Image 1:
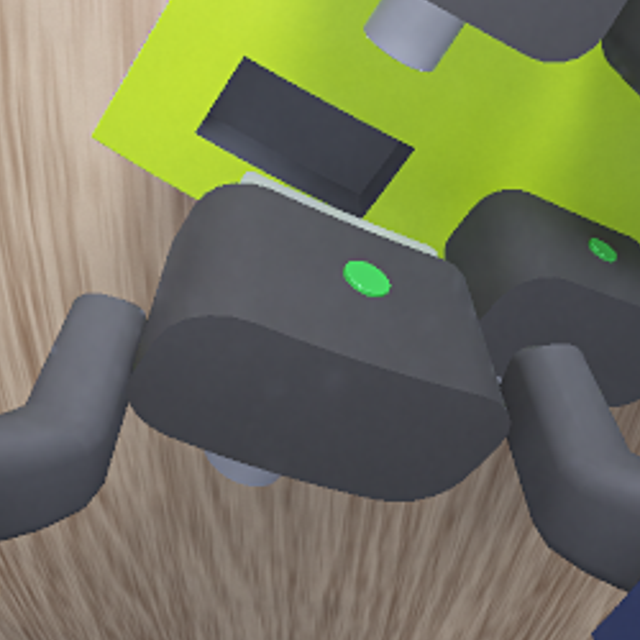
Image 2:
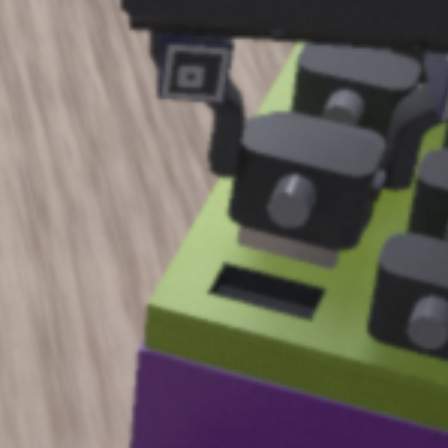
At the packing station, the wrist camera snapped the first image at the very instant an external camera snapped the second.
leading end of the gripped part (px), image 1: (319, 245)
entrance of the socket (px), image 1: (304, 143)
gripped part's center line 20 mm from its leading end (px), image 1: (320, 344)
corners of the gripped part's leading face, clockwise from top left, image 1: (251, 170), (428, 245), (380, 308), (208, 238)
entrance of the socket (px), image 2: (267, 291)
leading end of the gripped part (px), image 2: (290, 244)
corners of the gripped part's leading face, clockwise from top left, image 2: (249, 220), (342, 244), (332, 269), (238, 245)
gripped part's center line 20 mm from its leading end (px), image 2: (302, 183)
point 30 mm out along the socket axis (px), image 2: (278, 203)
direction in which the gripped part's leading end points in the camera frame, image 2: [-0.06, 0.78, 0.62]
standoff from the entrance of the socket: 19.9 mm
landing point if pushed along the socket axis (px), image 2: (282, 302)
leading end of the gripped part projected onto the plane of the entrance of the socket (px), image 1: (324, 173)
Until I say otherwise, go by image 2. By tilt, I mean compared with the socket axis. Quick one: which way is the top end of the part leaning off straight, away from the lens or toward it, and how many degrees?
Away from the lens, 2°
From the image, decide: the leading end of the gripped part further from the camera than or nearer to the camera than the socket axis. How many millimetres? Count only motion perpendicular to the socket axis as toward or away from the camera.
4.1 mm nearer
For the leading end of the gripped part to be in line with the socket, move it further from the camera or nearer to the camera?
further
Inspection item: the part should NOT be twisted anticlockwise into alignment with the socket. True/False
True
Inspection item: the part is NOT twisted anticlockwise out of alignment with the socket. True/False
False
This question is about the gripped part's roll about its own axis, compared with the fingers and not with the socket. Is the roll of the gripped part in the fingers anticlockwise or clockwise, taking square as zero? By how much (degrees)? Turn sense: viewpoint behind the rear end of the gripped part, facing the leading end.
18° clockwise
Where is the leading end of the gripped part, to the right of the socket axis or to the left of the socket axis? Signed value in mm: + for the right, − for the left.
4.6
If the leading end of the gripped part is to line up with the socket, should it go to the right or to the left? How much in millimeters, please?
4.6 mm left
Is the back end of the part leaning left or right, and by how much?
Right, 3°
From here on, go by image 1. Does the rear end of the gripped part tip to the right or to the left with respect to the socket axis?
right
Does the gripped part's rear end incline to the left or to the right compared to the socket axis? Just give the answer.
right
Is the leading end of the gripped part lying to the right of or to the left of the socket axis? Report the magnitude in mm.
3.5 mm right
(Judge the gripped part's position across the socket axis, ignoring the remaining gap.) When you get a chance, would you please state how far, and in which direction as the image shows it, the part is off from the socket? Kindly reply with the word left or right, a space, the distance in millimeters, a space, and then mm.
right 3.5 mm
